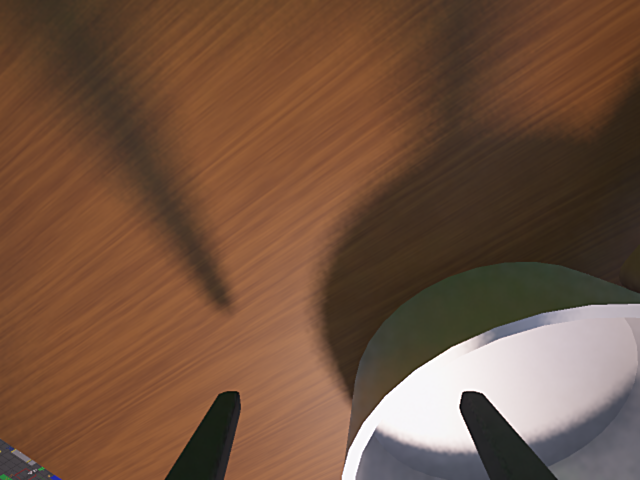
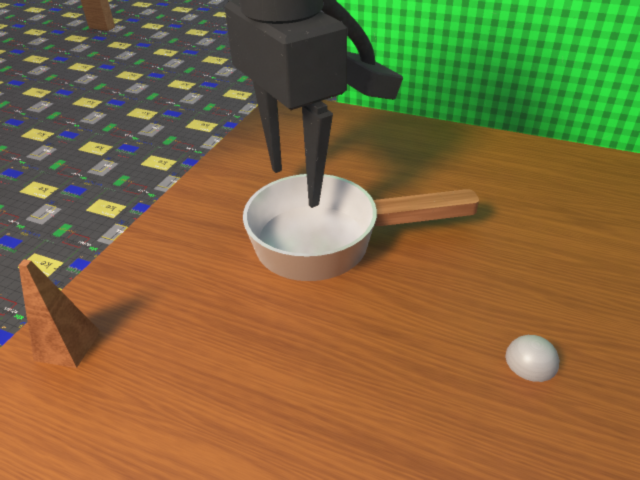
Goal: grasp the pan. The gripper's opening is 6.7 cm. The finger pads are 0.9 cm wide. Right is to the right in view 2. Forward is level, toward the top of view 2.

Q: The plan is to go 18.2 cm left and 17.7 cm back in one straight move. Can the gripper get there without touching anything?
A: No
